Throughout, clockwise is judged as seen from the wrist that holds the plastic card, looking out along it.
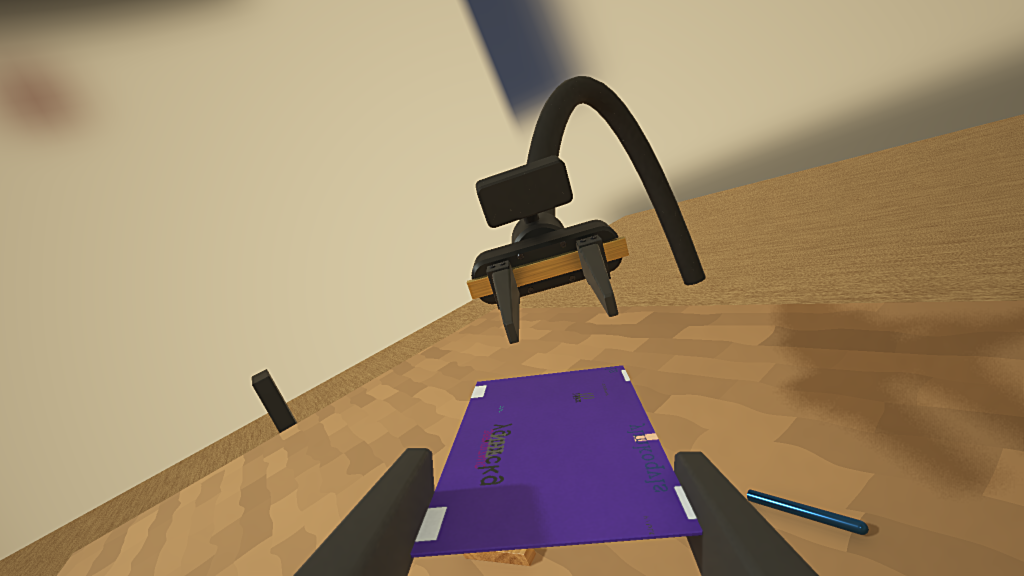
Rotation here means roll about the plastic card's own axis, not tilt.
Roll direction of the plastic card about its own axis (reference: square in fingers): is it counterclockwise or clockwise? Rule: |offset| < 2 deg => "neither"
Counterclockwise

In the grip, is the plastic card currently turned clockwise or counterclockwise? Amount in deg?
Counterclockwise, 7 deg
